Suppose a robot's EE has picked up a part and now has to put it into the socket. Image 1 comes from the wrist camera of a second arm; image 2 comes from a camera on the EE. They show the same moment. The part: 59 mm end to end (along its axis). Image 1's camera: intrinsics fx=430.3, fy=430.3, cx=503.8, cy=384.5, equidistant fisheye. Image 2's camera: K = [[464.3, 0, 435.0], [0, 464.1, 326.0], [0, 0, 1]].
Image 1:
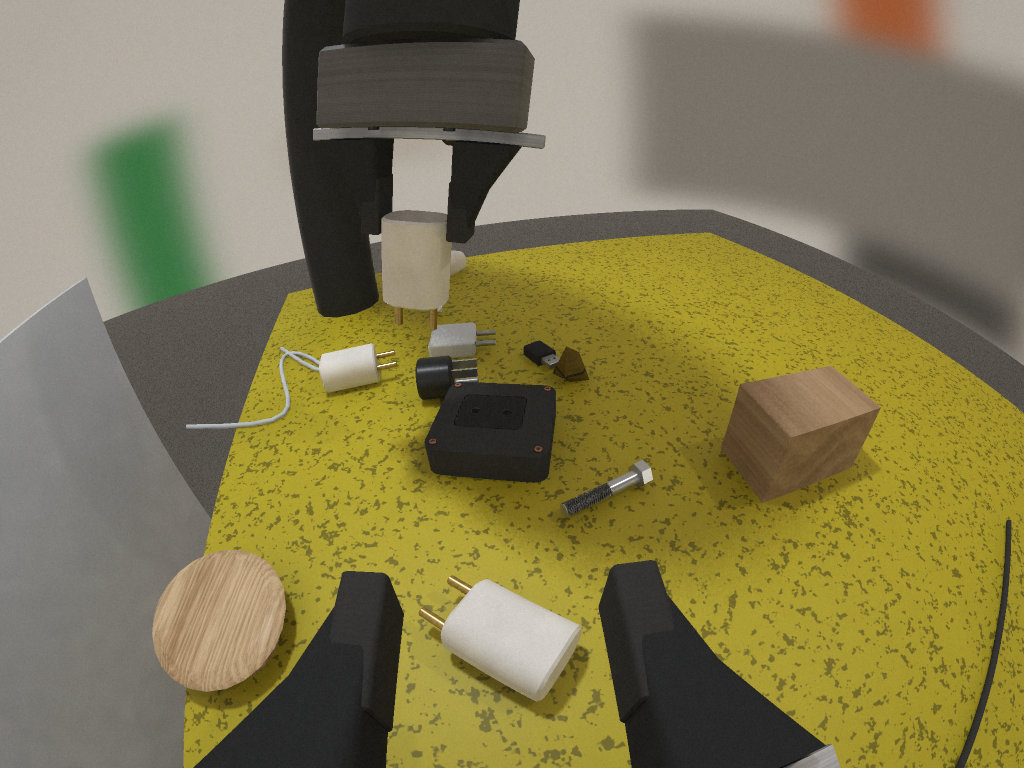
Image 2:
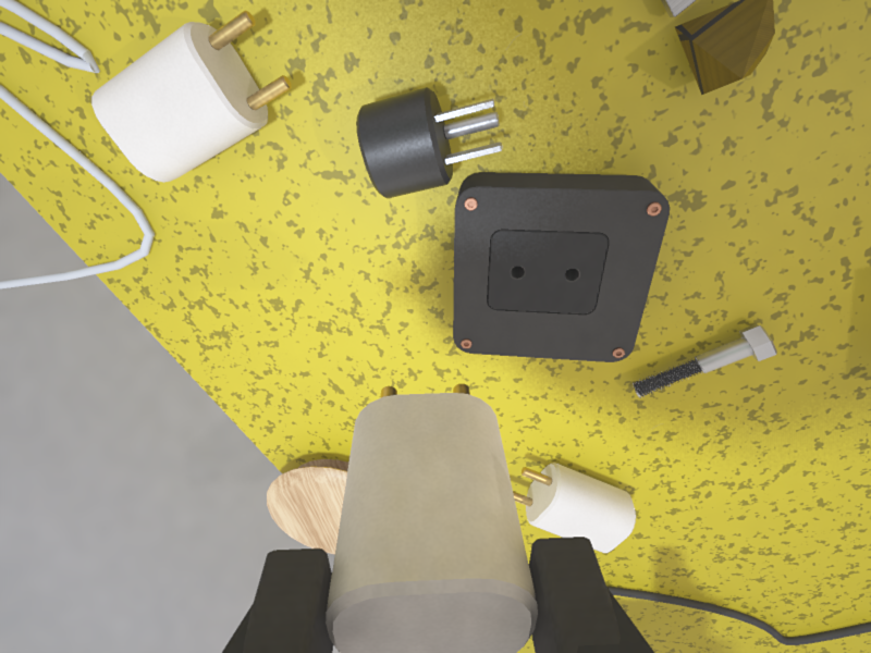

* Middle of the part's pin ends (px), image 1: [415, 326]
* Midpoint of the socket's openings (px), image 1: [491, 411]
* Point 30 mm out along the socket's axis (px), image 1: [487, 368]
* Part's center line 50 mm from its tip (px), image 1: [416, 234]
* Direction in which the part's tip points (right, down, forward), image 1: [-0.10, 0.82, 0.57]
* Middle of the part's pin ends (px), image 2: [425, 389]
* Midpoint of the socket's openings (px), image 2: [544, 273]
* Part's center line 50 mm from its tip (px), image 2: [431, 576]
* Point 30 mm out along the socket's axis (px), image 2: [552, 317]
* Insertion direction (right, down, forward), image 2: [0.12, -0.53, 0.84]
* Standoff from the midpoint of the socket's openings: 59.0 mm
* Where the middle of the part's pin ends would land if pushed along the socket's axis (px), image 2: [447, 287]
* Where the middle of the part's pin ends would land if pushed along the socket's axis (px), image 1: [432, 415]
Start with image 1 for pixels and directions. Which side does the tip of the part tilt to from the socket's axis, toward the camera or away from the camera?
Away
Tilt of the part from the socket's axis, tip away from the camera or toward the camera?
Away
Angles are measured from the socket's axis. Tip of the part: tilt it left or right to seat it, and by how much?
Right by 9°
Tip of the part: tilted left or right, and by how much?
Left by 9°
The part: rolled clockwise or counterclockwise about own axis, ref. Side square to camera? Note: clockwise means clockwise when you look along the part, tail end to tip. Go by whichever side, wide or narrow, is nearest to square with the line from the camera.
Clockwise
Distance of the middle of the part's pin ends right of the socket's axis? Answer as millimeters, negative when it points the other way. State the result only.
-35.2
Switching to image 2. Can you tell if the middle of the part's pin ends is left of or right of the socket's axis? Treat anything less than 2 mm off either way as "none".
Left
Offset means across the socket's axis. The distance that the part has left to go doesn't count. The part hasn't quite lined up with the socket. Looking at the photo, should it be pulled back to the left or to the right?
It should be pulled back to the right.
